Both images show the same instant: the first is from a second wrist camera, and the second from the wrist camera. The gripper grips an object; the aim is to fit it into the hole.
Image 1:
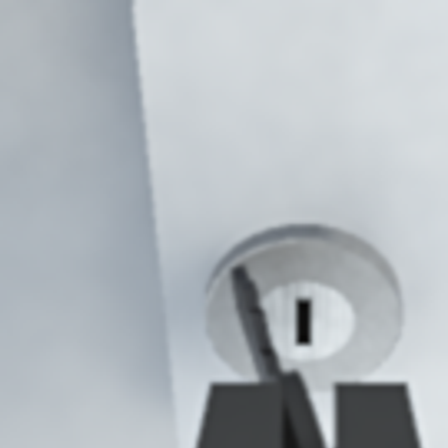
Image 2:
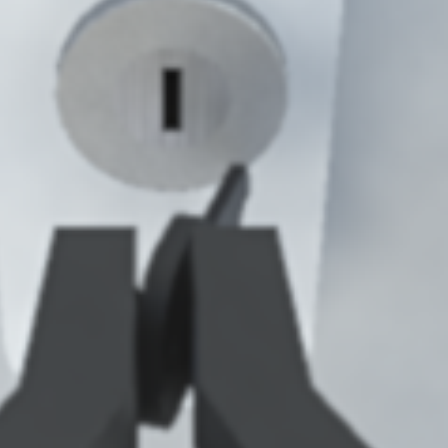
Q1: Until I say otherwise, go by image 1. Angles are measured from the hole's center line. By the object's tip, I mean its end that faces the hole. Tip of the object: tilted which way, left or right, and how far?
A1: 15.7° to the left
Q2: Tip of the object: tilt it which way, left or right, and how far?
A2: 15.7° to the right
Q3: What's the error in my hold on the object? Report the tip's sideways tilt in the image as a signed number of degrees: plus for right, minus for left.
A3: -15.7°
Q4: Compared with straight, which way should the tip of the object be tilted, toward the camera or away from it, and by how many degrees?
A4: Away from the camera, 9.0°
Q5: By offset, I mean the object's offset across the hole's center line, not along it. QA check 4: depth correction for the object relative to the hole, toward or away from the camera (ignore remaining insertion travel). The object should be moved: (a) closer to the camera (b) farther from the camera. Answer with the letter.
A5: b
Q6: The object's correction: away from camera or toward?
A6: Away from the camera.
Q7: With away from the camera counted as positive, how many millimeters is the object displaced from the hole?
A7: -11 mm
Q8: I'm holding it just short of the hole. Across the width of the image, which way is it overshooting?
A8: To the left.
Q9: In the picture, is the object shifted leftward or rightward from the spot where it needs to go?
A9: It's shifted leftward.
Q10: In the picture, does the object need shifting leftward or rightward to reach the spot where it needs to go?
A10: It needs shifting rightward.
